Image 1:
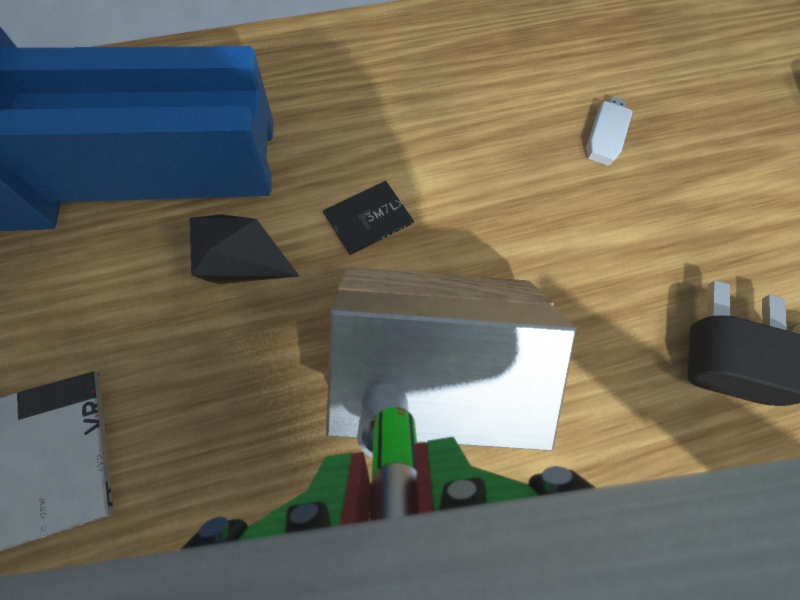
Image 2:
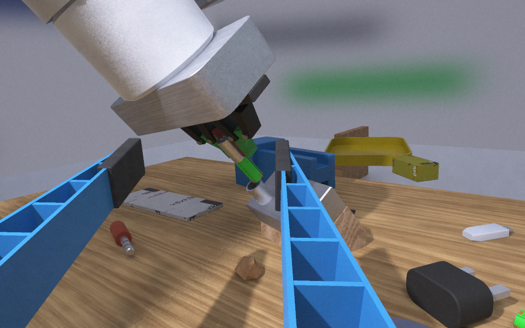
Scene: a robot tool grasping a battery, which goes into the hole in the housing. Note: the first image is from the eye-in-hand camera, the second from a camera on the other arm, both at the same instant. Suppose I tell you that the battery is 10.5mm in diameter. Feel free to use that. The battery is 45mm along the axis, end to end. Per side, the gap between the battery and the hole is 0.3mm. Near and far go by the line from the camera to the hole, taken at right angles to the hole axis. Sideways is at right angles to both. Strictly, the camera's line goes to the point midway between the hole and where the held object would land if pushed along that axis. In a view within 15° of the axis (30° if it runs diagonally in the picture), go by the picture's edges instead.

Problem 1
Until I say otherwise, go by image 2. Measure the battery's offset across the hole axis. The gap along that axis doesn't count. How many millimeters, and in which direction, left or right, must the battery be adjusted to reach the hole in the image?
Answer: 6.0 mm, left
